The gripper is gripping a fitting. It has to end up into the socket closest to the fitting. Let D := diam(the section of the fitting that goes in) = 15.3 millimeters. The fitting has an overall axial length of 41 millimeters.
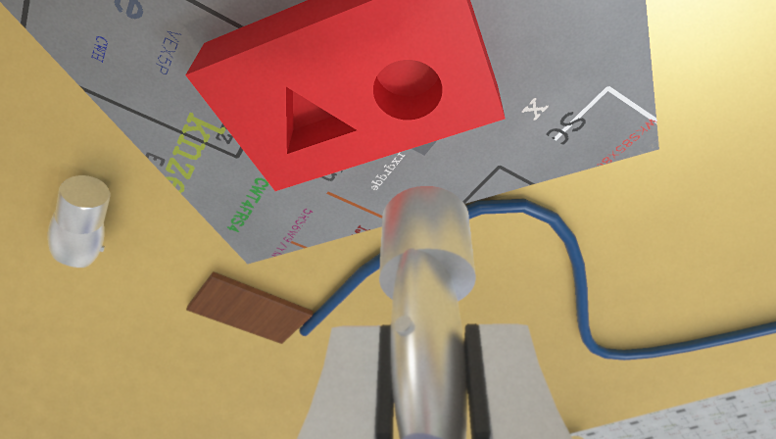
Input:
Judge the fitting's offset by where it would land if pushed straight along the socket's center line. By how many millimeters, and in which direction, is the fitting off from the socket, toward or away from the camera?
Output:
5 mm toward the camera
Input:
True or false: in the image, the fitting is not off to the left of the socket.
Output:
True
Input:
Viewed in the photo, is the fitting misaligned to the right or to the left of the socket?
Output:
Right
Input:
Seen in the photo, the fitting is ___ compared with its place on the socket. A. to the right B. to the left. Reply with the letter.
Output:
A
